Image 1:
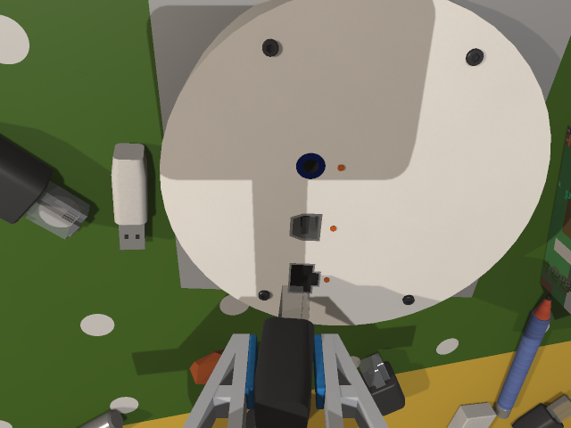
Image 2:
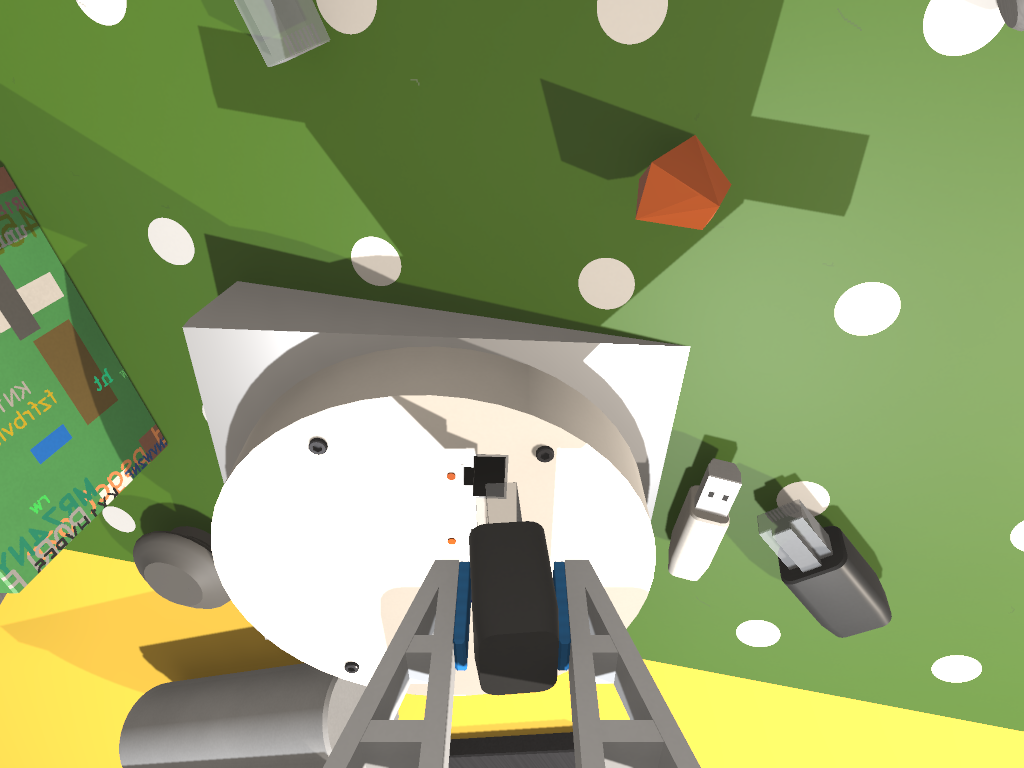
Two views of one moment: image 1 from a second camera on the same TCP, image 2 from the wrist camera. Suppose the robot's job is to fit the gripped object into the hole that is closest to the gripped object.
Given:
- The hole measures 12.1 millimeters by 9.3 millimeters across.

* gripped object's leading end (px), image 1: (292, 297)
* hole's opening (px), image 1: (301, 278)
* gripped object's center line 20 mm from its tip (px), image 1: (287, 350)
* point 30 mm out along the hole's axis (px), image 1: (304, 351)
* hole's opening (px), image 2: (489, 476)
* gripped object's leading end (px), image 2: (501, 503)
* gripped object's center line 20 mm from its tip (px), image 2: (508, 572)
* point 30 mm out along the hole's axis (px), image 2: (484, 583)
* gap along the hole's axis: 8.6 mm
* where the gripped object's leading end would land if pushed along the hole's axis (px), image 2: (501, 475)
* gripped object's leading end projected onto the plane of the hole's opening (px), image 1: (292, 279)
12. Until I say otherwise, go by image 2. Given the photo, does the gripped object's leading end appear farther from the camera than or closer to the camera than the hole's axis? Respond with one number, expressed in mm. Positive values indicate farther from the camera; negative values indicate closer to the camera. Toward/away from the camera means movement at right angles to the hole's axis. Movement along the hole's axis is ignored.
-0.4
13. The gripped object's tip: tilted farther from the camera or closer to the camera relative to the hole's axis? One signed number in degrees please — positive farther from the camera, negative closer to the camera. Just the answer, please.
+3
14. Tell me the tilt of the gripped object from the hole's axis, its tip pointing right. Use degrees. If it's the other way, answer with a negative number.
-5
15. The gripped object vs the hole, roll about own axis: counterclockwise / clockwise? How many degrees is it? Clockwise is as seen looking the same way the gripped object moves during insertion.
3 degrees counterclockwise
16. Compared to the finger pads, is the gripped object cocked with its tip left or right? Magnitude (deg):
5 degrees left
